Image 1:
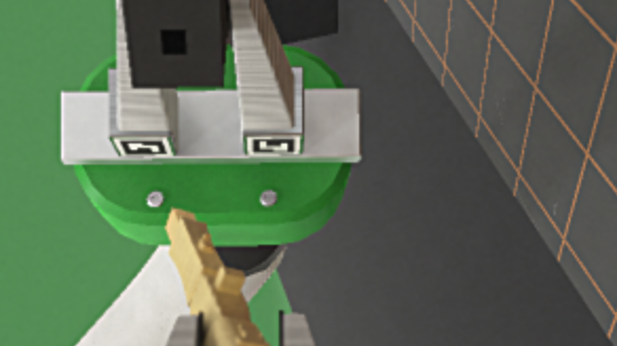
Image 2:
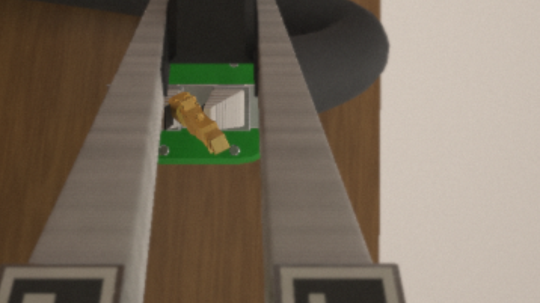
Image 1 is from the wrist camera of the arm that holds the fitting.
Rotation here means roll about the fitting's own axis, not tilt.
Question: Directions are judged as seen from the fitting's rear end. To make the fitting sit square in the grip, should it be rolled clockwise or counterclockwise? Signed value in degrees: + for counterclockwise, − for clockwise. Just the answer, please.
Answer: +23

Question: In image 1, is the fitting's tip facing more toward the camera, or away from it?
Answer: away

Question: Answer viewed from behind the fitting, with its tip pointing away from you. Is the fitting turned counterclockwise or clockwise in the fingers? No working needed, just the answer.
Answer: clockwise

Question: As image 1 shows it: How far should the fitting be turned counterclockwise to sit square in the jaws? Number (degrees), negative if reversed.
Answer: +23

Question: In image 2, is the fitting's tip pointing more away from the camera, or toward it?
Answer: toward
